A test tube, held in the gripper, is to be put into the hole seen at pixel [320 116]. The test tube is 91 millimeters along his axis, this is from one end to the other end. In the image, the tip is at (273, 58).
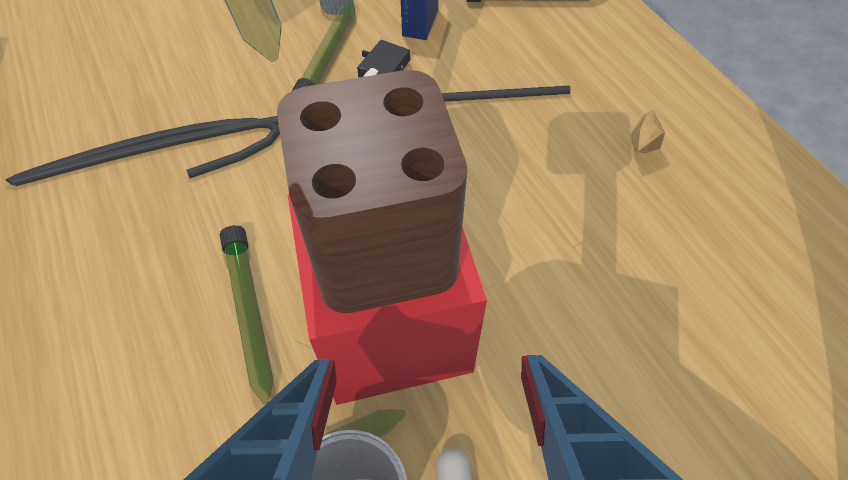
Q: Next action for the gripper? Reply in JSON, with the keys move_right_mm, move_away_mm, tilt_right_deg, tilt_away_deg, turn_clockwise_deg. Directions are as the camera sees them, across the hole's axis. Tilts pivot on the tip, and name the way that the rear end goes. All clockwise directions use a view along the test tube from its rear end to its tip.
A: {"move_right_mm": 8.8, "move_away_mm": 1.6, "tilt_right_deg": 7, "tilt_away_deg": 1, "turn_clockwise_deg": 0}
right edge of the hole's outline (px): (340, 111)
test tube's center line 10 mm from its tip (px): (260, 26)
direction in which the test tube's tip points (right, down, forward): [0.11, 0.49, 0.86]
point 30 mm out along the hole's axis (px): (302, 30)
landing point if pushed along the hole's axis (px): (291, 125)
